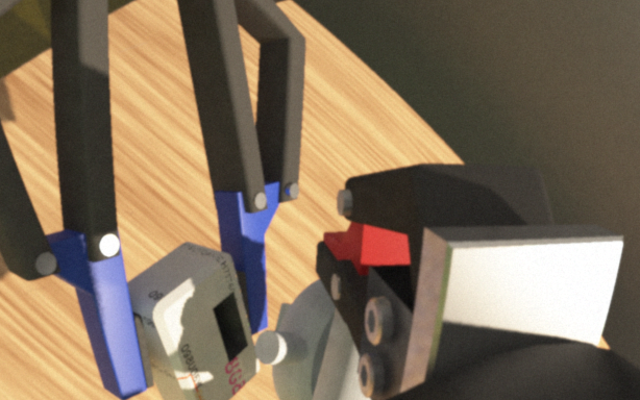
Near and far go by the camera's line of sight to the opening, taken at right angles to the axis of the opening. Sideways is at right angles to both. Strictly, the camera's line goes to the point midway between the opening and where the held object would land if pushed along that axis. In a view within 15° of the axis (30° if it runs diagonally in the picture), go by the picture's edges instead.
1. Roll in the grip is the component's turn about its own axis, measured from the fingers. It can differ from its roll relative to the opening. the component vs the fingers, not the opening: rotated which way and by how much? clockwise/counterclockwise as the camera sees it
clockwise, 22°

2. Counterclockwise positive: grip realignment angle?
+22°

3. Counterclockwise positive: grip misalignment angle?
-22°

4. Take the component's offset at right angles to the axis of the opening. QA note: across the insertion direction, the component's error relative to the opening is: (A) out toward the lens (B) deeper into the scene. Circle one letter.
B

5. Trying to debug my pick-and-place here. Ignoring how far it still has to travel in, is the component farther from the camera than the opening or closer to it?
Farther

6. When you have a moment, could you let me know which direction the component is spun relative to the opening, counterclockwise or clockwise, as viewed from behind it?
Clockwise

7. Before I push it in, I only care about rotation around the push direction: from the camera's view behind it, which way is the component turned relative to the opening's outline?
Clockwise

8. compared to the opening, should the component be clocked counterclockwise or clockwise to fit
counterclockwise

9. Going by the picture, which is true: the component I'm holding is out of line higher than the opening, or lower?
higher

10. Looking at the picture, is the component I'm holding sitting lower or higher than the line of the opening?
higher

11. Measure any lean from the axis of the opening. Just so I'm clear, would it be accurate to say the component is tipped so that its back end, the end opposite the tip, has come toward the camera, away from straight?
Yes
